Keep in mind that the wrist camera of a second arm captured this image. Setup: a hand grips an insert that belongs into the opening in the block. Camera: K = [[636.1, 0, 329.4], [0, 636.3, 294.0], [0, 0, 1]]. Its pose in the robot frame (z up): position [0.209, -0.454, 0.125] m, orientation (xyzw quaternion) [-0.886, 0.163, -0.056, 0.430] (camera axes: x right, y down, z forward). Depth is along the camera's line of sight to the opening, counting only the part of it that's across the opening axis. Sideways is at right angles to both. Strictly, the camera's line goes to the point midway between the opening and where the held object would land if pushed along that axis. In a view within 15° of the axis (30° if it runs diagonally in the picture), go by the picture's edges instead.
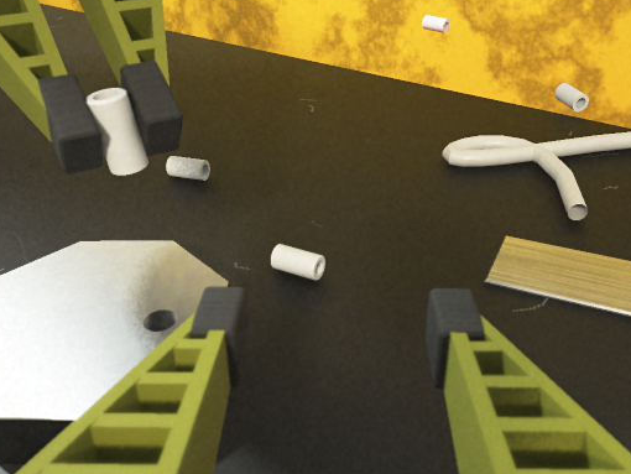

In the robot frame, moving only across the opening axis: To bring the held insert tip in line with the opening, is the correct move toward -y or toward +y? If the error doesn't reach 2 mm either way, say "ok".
ok
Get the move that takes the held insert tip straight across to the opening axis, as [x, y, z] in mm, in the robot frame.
[-2.4, 1.0, 0.0]
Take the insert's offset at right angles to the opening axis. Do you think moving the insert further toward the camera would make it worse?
Yes
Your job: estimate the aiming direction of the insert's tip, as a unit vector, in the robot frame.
[0.06, -0.02, -1.00]
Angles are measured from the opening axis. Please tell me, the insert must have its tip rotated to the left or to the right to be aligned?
To the left.
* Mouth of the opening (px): (160, 320)
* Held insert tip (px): (129, 165)
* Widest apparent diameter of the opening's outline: 34 px
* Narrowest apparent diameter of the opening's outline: 21 px
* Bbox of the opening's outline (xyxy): [143, 309, 176, 331]
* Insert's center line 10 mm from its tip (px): (114, 122)
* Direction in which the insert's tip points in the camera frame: [0.11, 0.78, 0.62]
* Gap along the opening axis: 44.6 mm
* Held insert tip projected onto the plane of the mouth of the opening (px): (169, 320)
